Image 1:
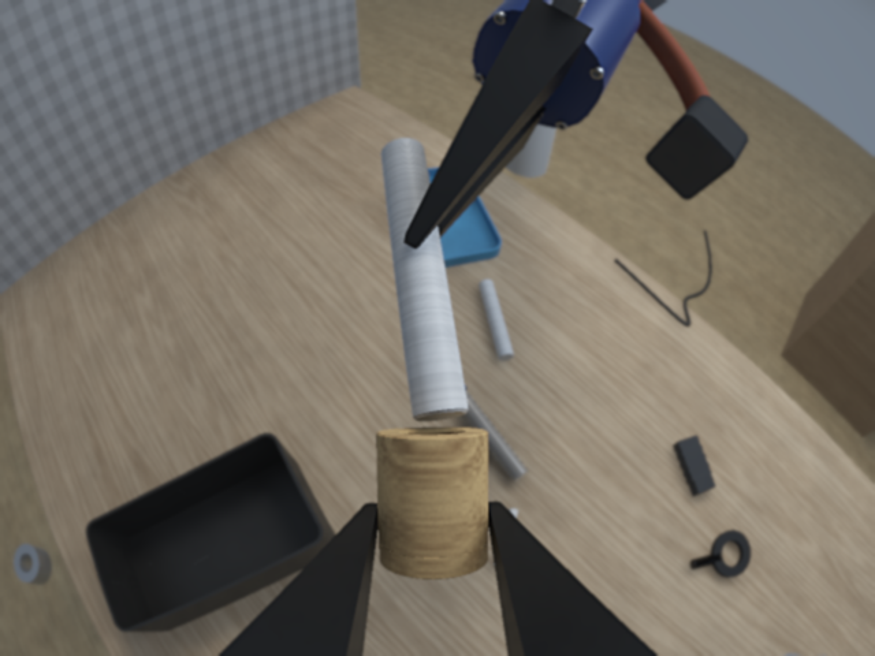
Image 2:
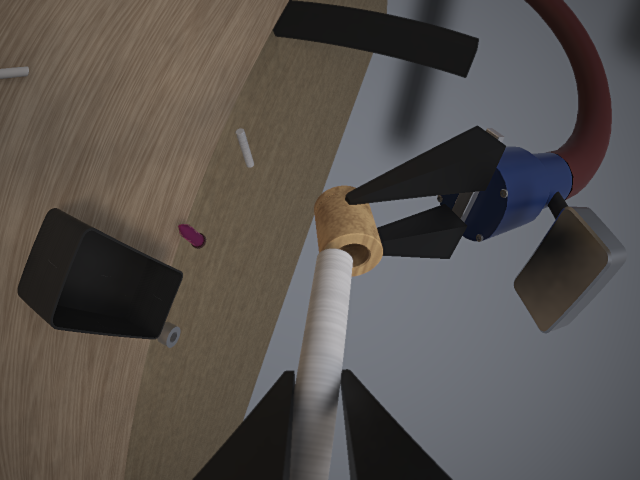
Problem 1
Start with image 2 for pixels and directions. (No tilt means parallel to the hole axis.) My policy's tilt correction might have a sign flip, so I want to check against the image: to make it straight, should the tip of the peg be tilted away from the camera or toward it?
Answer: The tip should be tilted away from the camera.
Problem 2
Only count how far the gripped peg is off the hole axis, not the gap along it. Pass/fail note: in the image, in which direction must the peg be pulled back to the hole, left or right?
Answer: Right
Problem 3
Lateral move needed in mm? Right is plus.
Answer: 6.9 mm
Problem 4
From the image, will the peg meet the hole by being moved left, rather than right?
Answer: No
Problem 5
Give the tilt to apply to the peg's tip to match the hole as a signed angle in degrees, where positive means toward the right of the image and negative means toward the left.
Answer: -13°
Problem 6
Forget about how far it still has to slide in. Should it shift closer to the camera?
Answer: No
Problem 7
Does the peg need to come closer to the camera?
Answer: No.
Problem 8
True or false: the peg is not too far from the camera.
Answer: True
